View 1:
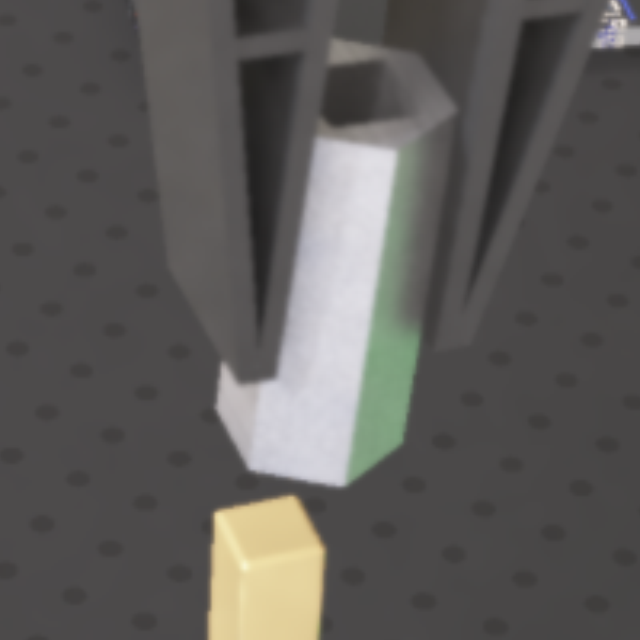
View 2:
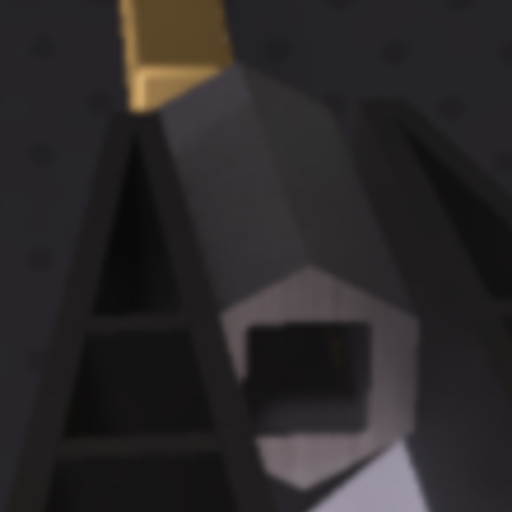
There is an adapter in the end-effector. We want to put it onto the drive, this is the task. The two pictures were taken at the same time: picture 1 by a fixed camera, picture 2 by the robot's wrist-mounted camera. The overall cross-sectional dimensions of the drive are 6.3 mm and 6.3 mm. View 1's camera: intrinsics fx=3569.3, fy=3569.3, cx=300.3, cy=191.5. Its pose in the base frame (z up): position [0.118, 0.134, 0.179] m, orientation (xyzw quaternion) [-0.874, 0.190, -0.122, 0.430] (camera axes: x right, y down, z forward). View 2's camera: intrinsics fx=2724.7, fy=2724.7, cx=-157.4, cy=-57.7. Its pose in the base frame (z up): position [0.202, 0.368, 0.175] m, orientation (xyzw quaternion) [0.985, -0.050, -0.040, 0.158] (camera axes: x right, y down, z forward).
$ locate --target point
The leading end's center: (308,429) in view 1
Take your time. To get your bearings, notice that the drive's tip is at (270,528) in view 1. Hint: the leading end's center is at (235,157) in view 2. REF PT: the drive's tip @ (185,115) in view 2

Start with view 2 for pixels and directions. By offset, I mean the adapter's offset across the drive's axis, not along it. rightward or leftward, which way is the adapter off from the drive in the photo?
rightward
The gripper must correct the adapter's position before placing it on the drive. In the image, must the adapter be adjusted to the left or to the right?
To the left
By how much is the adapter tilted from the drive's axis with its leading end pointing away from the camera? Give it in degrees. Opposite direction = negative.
-1
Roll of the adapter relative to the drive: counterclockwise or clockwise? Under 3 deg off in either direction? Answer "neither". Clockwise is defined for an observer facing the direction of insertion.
neither
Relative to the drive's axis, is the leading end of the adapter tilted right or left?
left
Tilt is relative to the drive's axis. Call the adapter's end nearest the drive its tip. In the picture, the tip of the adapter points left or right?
left
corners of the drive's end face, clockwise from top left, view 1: (220,510), (293,495), (320,545), (246,561)
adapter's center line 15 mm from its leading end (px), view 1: (333,260)
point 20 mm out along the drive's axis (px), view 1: (283,308)
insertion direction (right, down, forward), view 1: [-0.05, 0.80, 0.60]
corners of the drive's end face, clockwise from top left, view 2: (144,76), (229,77), (226,155), (142,153)
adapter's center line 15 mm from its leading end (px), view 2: (269,263)
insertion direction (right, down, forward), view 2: [0.06, -0.32, 0.95]
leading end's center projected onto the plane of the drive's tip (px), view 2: (226,109)
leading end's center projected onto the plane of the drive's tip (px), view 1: (302,515)
